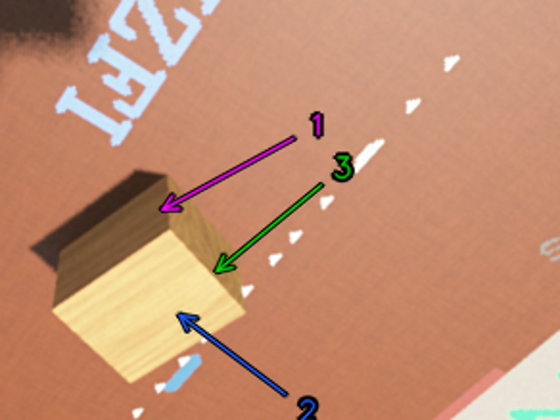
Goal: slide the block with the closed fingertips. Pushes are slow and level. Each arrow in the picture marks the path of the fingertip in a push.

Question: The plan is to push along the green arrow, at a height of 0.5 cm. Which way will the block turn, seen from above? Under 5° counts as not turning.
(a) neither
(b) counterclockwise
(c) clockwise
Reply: c

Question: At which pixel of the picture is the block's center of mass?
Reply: (148, 280)

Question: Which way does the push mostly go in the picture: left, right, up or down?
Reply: left

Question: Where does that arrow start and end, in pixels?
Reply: From (321, 185) to (216, 271)
